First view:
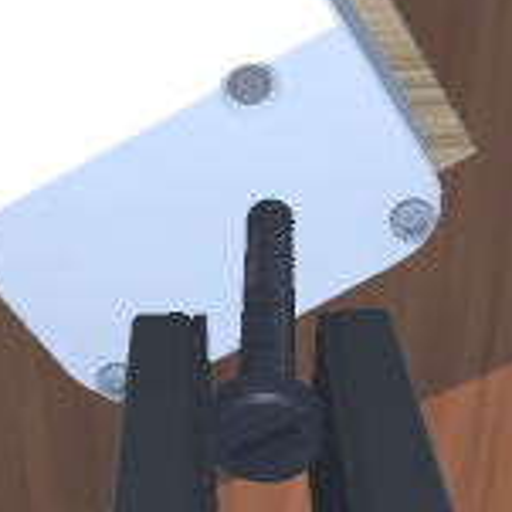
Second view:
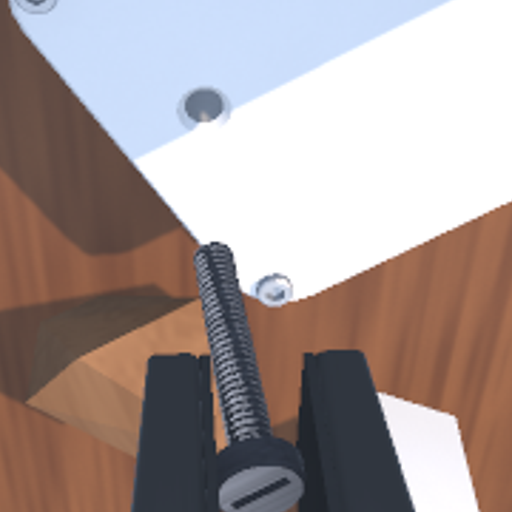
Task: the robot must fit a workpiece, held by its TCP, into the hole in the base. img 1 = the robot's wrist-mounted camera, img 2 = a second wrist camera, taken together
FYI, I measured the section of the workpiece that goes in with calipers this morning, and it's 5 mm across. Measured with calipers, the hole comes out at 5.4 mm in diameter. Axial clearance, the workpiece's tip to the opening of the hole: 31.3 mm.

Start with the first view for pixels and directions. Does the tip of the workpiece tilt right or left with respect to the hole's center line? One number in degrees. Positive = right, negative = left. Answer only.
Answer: 5

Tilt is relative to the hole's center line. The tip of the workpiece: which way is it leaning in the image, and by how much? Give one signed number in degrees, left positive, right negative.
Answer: -5°

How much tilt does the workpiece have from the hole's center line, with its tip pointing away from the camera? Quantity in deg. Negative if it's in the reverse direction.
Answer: 1

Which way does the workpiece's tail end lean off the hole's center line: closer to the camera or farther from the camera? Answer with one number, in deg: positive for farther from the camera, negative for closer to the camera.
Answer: -1
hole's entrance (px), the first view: (250, 88)
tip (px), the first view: (270, 218)
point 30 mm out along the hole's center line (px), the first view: (269, 212)
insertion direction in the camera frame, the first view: [-0.03, -0.59, 0.81]
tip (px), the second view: (213, 256)
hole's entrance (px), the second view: (204, 110)
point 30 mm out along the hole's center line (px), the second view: (212, 249)
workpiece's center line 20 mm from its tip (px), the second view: (237, 375)
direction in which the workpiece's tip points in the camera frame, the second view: [-0.12, -0.73, 0.67]
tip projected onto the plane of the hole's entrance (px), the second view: (204, 110)
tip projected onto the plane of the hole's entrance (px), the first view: (250, 88)
